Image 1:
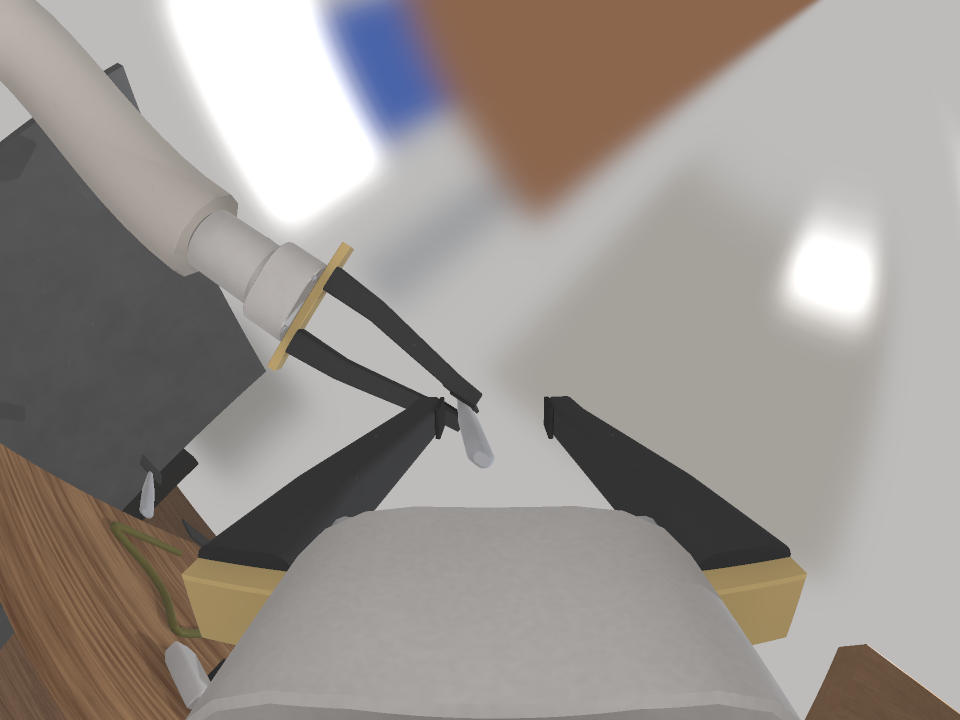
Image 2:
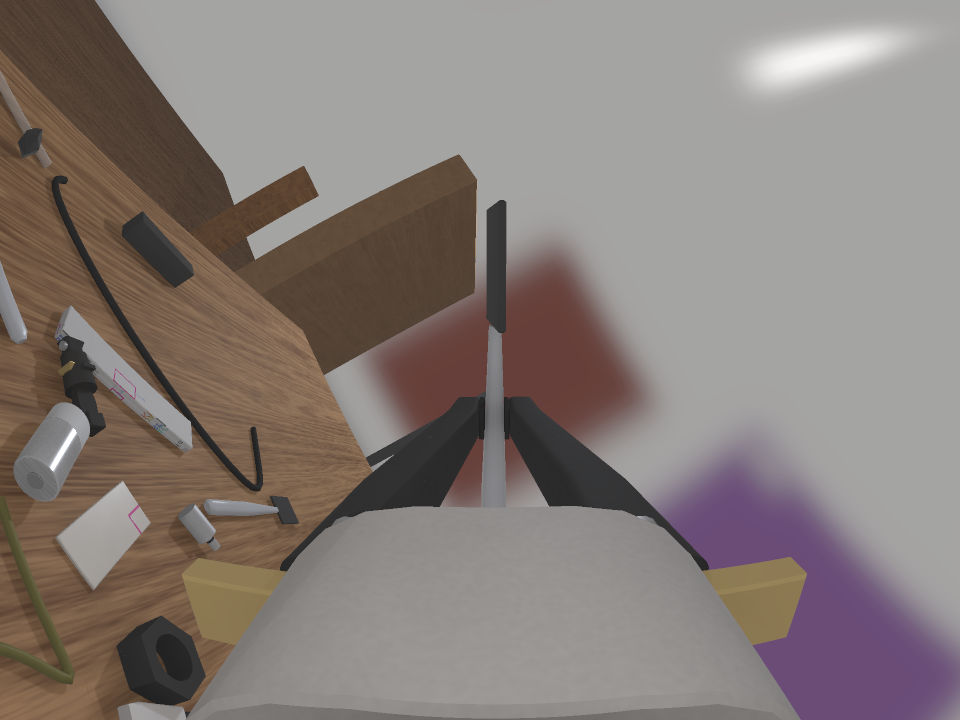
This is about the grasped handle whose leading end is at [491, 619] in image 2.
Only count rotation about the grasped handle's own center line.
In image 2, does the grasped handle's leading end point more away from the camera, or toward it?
away
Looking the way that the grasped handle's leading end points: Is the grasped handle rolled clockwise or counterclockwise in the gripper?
counterclockwise
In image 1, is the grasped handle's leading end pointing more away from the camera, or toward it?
toward
